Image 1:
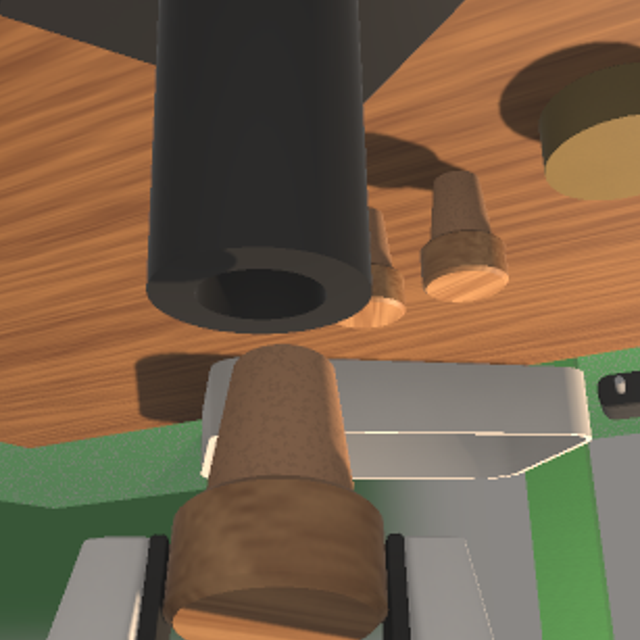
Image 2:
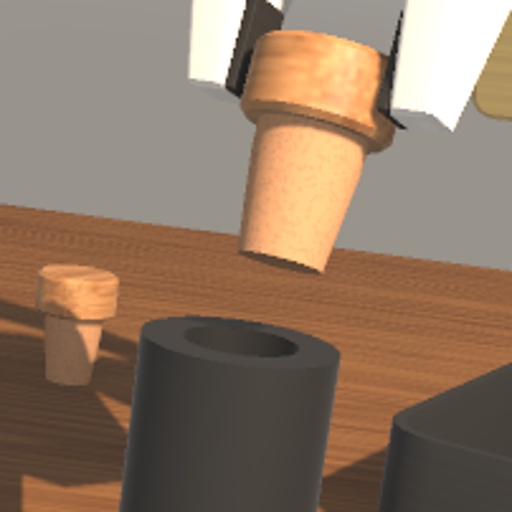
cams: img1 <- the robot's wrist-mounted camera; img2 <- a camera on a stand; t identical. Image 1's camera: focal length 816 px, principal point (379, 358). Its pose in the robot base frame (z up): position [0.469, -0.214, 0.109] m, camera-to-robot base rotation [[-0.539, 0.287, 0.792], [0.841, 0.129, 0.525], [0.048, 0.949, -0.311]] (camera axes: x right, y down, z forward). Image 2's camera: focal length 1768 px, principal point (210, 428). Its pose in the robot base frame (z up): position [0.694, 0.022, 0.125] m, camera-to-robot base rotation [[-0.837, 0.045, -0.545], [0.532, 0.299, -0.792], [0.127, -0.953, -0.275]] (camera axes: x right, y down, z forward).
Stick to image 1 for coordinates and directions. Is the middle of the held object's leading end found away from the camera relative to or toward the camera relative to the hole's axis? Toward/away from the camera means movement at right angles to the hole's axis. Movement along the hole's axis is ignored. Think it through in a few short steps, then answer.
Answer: Image 1: tip at (284, 375), hole at (261, 296)
Image 2: tip at (279, 262), hole at (240, 341)
Let g be the gap along the axis, d the offset away from image 1's camera, and s the offset to the right in image 1
s ≈ 2.7 mm
In image 1 it looks 9.3 mm out along the axis: 0.92 g + 0.38 d - 0.01 s = 9.3
In image 2 it looks 11.4 mm out along the axis: 0.97 g - 0.2 d - 0.11 s = 11.4
Solving: g = 11.4 mm, d = -3.1 mm
So: Toward
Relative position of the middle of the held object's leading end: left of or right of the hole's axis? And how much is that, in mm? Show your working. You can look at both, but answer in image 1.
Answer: Tip at (284, 375), hole at (261, 296)
Gap along the axis ≈ 11.4 mm
Pushed straight in, it lands at (282, 286)
Its miss has a component of 21.5 px right
Scale that way ≈ 8.11 px/mm
Offset = 21.5 / 8.11 = 2.7 mm
So: Right, 2.7 mm
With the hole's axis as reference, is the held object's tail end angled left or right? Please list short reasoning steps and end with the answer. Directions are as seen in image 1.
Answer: Tip at (284, 375)
20 mm back along its center line: (279, 532)
If it were straight, that would be at (286, 547)
The difference has a component of 7.1 px left
At about 9.38 px/mm, that's 7.1 / 9.38 = 0.8 mm
Its tail end leans asin(0.8 / 20) = 2° that way, so its tip points right
So: Left
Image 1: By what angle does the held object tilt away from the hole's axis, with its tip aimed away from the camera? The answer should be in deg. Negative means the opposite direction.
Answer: 18
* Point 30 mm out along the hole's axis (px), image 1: (262, 538)
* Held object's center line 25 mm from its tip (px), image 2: (325, 87)
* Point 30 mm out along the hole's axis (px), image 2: (270, 124)
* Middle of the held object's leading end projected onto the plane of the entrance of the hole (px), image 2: (268, 342)
